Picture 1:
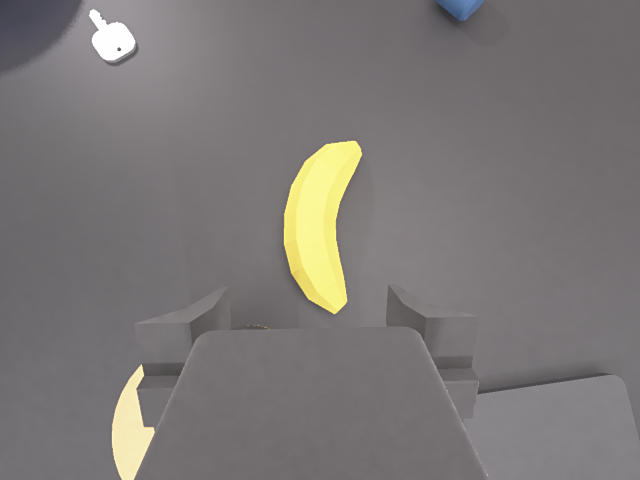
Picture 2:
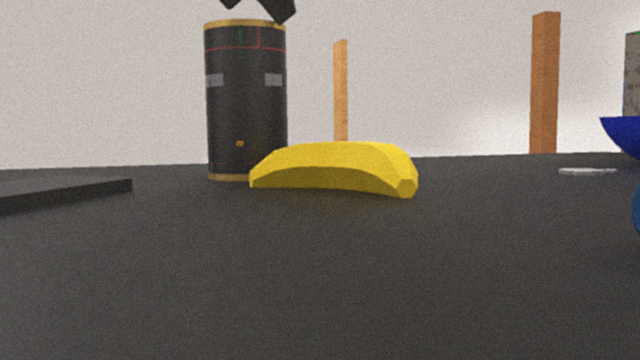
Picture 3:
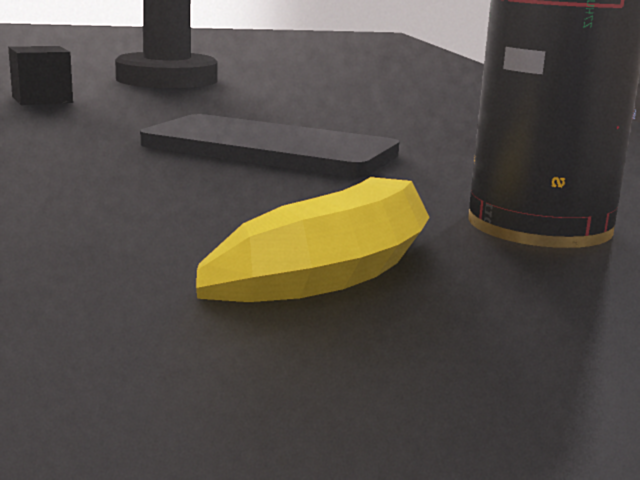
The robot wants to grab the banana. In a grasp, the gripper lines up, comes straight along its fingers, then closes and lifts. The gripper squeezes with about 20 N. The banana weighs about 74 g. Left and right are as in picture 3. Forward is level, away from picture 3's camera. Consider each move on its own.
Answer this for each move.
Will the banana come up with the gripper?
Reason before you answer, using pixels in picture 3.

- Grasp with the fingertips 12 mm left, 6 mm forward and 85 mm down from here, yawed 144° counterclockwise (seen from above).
Open fingertips: (367, 133) and (438, 165)
Their height above the table: 36 mm
Way in: clear.
Between the pads: nothing. They close 5 mm to the side of it.
Answer: No

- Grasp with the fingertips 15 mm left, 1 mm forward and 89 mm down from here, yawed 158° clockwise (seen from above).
Open fingertips: (322, 152) and (465, 162)
Their height above the table: 33 mm
Way in: clear.
Between the pads: nothing. They close 5 mm to the side of it.
Answer: No
